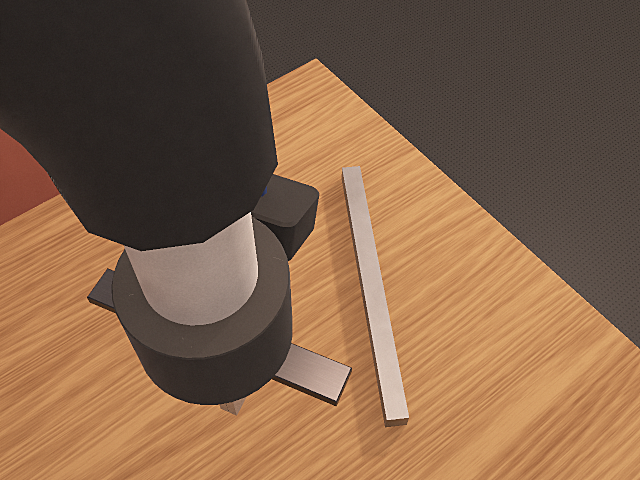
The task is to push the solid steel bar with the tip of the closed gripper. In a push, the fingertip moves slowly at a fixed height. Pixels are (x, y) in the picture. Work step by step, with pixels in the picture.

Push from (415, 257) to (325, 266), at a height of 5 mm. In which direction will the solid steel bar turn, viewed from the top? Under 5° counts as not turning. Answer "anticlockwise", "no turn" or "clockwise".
Center of mass: (371, 283)
Looking along the push, its line passes 25 mm right of the center of mass.
Pushing on the right turns it counterclockwise.
Answer: anticlockwise
